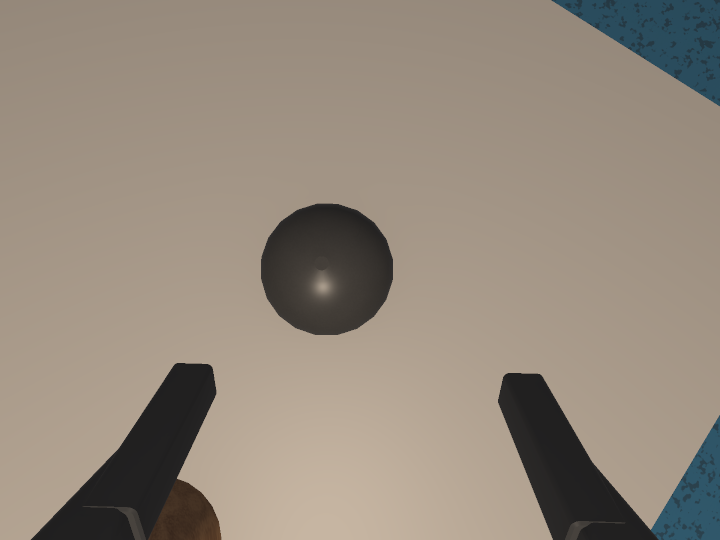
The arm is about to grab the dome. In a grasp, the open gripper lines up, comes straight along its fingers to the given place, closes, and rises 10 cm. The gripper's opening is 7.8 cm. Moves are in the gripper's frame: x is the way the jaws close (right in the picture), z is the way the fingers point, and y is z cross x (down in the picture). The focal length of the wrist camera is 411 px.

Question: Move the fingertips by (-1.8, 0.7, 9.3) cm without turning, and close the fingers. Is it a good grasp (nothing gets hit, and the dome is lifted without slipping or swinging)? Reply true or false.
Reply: true

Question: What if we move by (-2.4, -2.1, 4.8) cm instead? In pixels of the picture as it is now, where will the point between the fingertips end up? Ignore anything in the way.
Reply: (293, 244)

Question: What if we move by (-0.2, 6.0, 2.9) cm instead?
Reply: (349, 453)
